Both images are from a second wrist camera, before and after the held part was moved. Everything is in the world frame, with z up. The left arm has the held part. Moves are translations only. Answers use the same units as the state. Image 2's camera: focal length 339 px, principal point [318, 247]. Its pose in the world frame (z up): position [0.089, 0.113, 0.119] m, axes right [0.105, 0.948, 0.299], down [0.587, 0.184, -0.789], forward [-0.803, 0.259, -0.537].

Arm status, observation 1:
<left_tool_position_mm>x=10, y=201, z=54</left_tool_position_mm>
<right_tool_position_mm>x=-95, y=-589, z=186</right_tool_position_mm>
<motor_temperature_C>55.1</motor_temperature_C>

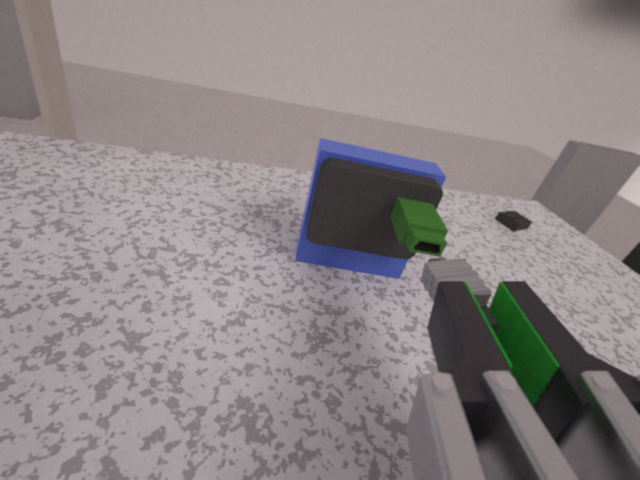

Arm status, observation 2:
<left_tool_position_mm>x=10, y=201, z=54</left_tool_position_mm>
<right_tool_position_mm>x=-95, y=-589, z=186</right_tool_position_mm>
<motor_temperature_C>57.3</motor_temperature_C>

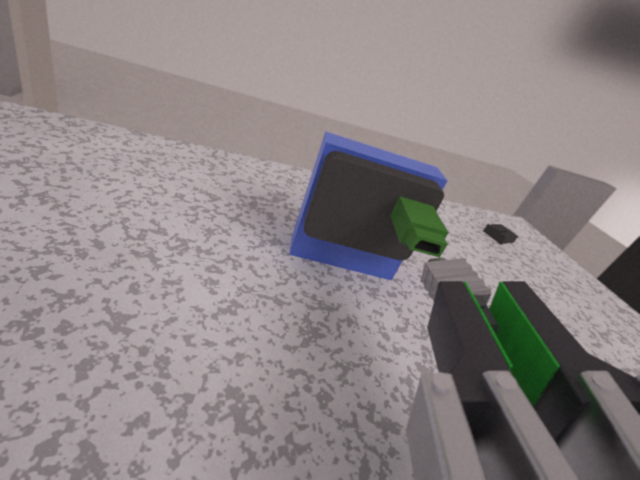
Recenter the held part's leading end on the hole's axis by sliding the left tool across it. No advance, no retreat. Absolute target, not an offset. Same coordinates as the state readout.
x=10, y=198, z=56
